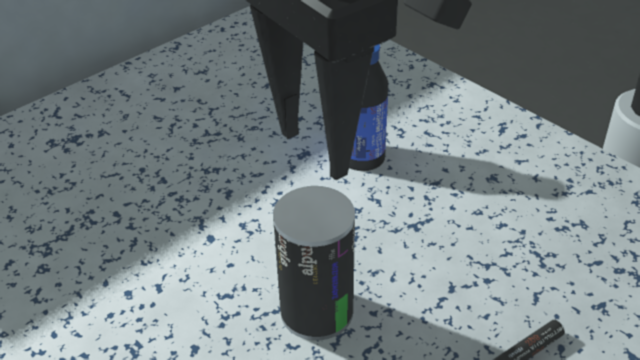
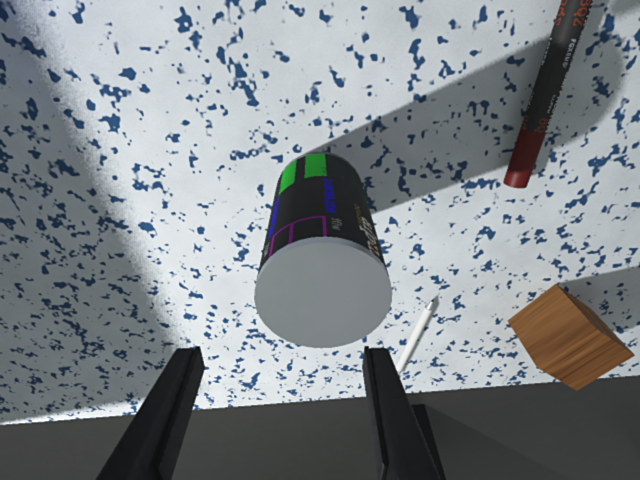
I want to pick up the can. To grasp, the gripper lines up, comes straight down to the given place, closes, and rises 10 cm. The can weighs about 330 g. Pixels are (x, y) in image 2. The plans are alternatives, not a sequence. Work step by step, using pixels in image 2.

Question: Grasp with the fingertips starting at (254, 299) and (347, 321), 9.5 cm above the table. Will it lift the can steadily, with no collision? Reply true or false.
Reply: Way in: clear.
The fingers overlap it by 2.7 cm from their tips.
They meet a corner or a slope.
That's too steep for friction to hold.
Answer: false

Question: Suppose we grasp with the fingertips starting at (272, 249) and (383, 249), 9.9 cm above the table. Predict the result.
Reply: Way in: a finger hits the can at (267, 285).
Answer: A finger hits the can on the way in.
